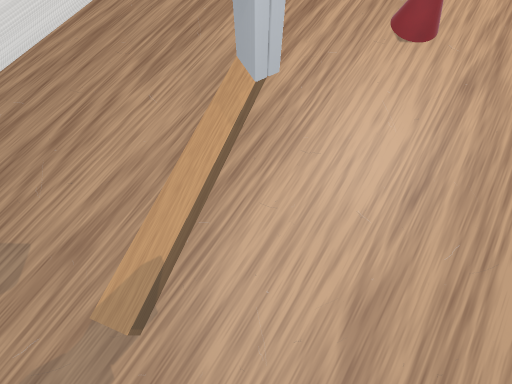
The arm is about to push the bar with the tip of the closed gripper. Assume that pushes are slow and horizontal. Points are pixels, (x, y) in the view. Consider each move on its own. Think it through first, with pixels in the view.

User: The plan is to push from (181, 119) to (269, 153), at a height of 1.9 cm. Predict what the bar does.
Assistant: Center of mass: (199, 166)
Looking along the push, its line passes 3.2 cm left of the center of mass.
Pushing on the left turns it clockwise.
Answer: It slides, and turns clockwise by about 30° (seen from above).

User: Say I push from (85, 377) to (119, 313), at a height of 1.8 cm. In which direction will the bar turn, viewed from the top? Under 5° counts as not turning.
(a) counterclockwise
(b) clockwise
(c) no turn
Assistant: Center of mass: (199, 166)
The line of the push goes through the center of mass.
That leaves almost no lever to turn it.
Answer: c
